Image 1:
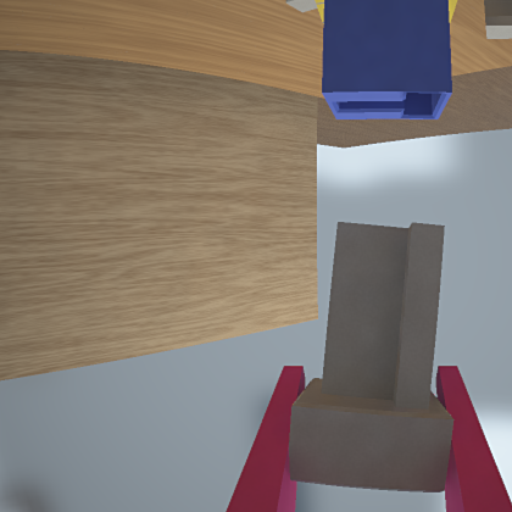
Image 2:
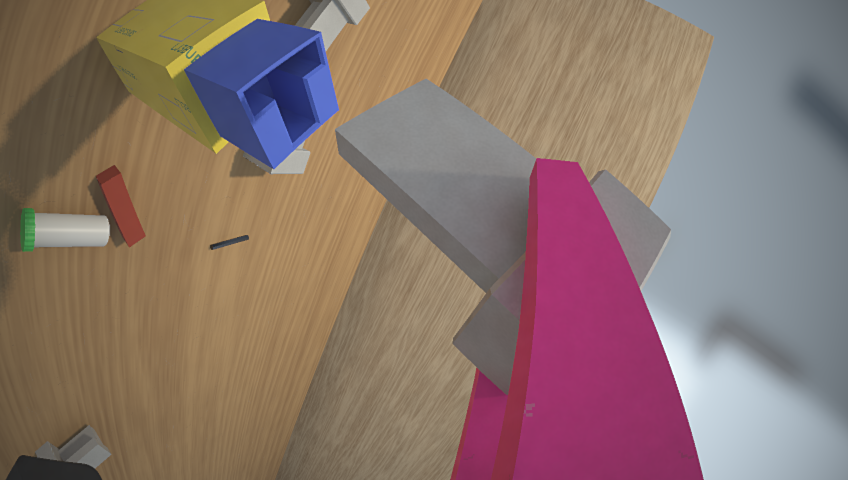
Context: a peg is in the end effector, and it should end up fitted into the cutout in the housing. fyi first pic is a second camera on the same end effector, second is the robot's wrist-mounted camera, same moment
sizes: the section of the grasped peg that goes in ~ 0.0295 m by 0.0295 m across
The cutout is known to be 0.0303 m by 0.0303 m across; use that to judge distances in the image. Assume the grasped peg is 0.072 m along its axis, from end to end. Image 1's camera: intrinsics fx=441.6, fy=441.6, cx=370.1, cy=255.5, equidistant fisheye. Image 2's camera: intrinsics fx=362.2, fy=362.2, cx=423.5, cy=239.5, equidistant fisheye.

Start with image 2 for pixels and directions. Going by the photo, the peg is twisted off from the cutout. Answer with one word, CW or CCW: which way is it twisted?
CW
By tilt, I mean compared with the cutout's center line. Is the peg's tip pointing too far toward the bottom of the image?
No
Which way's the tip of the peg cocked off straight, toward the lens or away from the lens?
Away
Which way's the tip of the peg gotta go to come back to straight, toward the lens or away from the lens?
Toward
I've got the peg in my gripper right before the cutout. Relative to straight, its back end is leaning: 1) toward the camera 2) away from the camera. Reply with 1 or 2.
1
